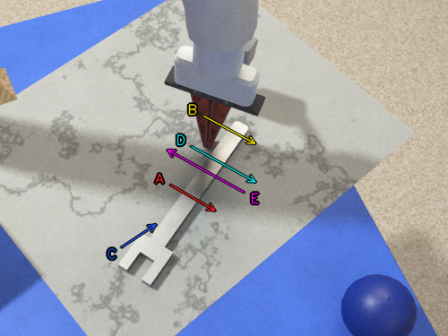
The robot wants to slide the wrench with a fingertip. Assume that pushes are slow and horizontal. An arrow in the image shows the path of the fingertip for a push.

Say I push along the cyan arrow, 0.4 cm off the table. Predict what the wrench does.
It slides, and turns clockwise by about 30° (seen from above).
